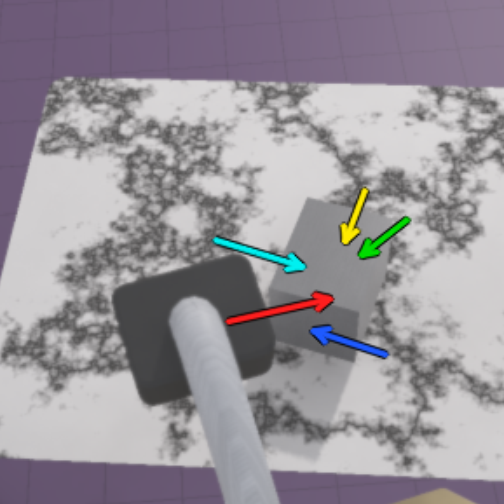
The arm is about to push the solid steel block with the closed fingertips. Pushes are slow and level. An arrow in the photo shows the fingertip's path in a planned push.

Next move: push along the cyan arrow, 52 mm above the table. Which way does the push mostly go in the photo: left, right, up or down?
right

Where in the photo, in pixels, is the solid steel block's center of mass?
(330, 279)

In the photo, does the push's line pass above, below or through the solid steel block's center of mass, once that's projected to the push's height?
Below it

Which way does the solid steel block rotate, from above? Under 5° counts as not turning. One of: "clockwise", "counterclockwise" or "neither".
counterclockwise
